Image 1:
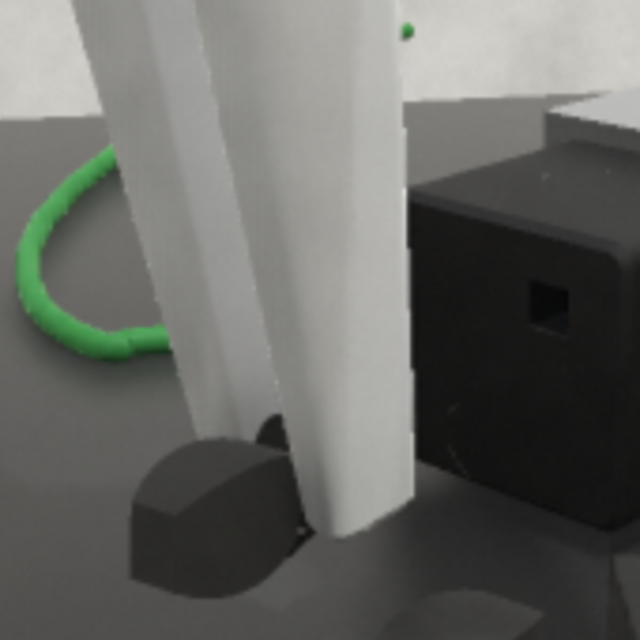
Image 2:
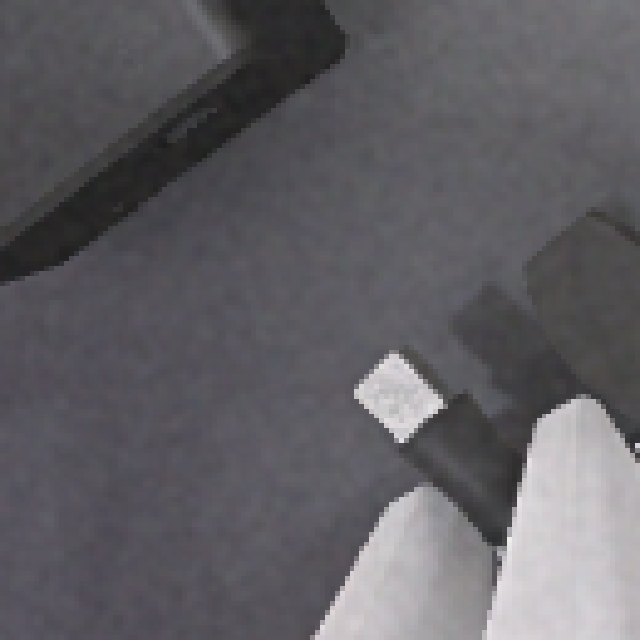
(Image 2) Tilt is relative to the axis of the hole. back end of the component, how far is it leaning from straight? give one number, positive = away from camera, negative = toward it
-7°

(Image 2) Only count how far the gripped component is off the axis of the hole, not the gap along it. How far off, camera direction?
7 mm too far from the camera.

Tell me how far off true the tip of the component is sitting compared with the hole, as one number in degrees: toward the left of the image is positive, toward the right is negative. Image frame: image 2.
9°

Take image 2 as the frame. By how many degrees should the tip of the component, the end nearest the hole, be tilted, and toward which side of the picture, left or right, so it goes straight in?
9° to the right

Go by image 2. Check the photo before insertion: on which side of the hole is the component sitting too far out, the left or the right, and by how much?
The right, 2 mm

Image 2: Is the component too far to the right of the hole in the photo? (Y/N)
Y

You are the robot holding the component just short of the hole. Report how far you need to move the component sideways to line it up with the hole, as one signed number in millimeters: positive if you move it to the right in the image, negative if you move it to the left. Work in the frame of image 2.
-2 mm
